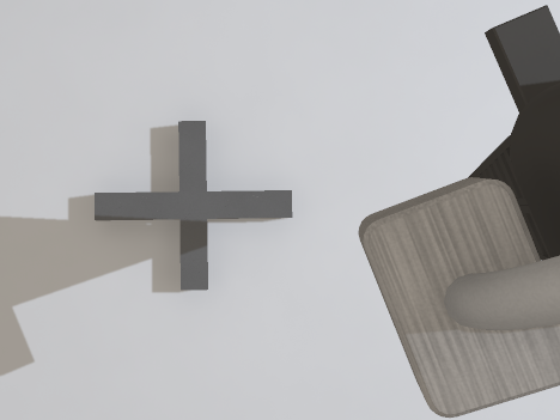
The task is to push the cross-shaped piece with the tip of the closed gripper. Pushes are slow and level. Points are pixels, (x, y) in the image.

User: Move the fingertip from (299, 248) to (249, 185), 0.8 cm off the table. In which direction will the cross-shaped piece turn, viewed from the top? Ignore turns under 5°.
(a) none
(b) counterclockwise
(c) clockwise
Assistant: b

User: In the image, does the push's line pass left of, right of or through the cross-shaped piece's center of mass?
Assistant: Right of it

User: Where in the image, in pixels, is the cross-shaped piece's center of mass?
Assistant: (193, 205)
